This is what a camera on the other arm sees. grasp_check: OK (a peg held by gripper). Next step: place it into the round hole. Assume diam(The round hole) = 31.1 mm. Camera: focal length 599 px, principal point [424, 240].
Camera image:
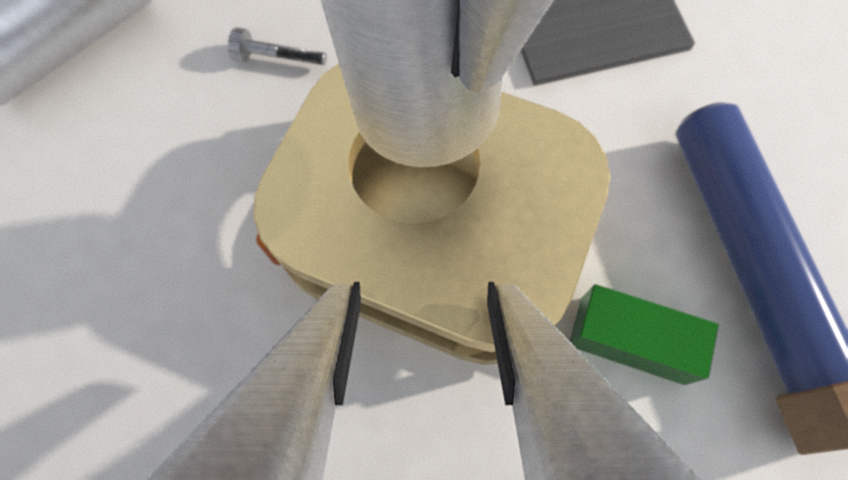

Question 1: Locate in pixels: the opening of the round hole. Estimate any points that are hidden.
[414, 161]
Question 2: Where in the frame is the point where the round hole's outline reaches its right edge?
[480, 158]
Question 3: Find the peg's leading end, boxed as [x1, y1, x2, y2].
[354, 46, 499, 166]
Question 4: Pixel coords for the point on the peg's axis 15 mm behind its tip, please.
[421, 53]
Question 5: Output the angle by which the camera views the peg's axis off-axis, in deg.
36
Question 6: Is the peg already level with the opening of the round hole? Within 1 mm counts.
No
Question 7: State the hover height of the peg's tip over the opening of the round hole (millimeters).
21
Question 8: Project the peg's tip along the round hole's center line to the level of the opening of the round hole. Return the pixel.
[427, 153]
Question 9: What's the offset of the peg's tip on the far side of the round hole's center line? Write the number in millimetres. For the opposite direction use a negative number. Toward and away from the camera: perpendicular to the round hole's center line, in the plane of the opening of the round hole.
2
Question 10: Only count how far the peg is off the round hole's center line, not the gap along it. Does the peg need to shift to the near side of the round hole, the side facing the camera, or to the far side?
near
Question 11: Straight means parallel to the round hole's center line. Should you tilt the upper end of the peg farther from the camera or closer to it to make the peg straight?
closer
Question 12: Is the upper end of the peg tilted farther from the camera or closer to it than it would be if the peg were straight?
farther
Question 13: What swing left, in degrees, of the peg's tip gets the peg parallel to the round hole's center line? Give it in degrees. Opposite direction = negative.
3
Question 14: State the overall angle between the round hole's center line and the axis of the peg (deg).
5
